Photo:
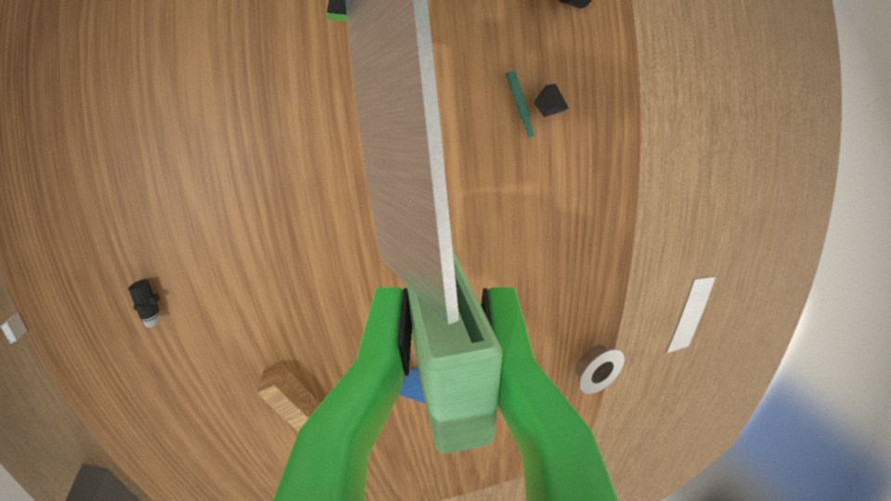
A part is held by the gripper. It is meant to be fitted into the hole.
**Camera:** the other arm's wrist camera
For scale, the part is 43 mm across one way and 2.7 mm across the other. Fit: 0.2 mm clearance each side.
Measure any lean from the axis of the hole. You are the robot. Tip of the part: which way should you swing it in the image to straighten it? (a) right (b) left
b
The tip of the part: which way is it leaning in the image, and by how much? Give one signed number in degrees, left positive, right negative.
-2°
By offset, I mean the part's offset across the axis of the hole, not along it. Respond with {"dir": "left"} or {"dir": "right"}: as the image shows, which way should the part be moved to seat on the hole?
{"dir": "right"}
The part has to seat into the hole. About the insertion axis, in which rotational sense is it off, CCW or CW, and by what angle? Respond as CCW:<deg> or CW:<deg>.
CCW:18
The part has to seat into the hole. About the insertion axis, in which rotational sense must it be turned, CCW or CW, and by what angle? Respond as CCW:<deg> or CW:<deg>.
CW:18
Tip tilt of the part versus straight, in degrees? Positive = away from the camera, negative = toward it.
-5°
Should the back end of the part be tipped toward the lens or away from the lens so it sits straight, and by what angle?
Toward the lens, 5°
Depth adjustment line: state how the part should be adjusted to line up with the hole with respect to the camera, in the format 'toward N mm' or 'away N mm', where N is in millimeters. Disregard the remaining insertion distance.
away 3 mm
